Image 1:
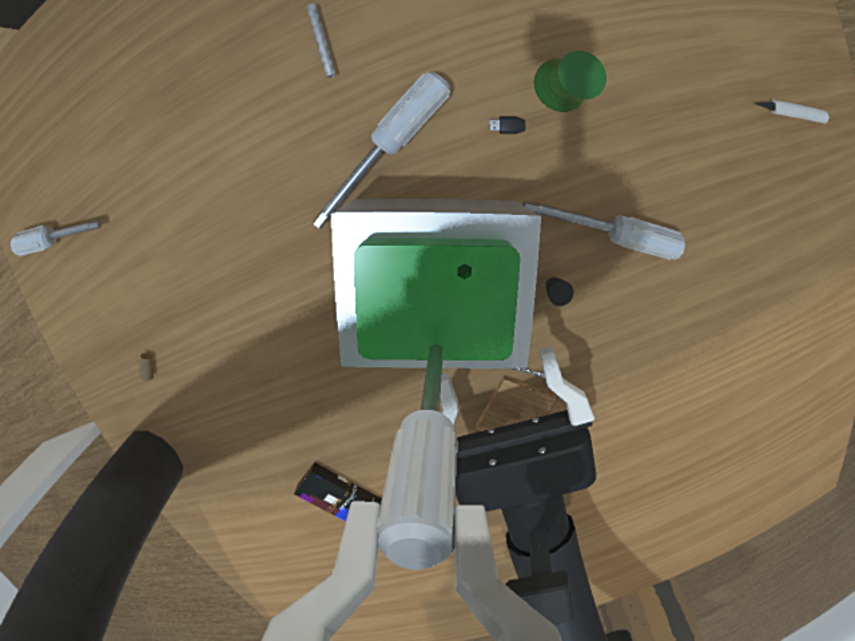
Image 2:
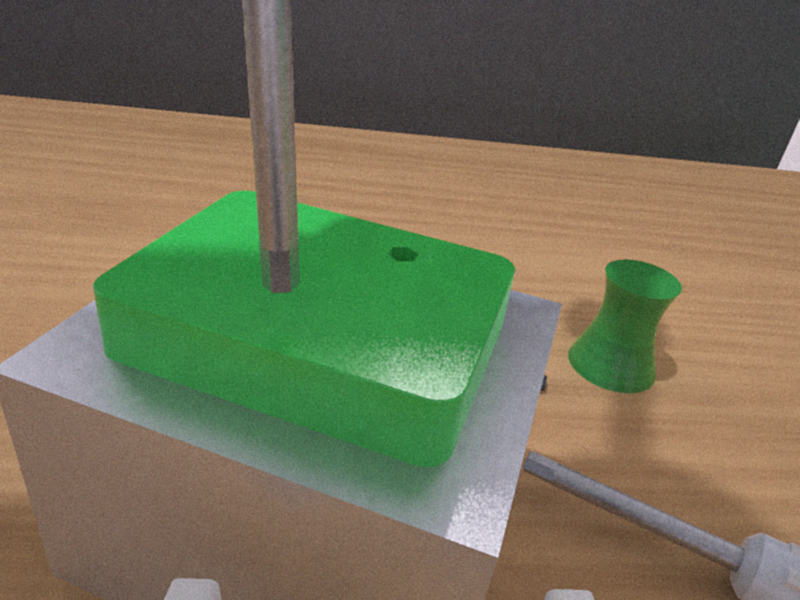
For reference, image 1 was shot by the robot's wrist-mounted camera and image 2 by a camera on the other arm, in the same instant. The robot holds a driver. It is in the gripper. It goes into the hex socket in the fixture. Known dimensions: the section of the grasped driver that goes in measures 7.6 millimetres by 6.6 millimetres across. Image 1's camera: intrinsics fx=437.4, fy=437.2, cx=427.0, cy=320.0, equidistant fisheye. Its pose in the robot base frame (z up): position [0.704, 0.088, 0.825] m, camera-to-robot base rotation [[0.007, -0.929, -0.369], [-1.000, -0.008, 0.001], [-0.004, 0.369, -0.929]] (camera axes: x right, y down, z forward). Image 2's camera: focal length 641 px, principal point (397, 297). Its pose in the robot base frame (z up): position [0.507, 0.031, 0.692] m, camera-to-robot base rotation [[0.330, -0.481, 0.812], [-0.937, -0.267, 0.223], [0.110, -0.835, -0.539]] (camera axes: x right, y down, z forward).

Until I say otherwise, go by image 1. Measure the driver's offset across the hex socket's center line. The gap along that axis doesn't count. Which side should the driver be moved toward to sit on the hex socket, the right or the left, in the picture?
right
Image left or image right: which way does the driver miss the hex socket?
Image left
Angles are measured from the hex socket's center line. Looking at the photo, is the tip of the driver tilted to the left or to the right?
To the right.
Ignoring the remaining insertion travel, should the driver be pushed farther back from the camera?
No.
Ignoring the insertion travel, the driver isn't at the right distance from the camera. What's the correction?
Bring it closer to the camera.
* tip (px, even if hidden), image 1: (436, 349)
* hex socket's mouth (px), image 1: (464, 271)
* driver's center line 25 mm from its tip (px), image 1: (433, 372)
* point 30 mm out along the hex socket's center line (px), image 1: (469, 289)
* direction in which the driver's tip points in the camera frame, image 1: [0.06, -0.37, 0.93]
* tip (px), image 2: (281, 285)
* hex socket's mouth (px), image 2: (403, 254)
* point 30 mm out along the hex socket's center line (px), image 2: (417, 141)
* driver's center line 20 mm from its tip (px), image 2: (276, 194)
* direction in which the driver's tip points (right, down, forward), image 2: [-0.05, 0.85, 0.53]
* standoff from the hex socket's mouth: 7.9 mm
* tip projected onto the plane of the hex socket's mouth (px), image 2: (280, 317)
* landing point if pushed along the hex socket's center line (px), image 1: (436, 343)
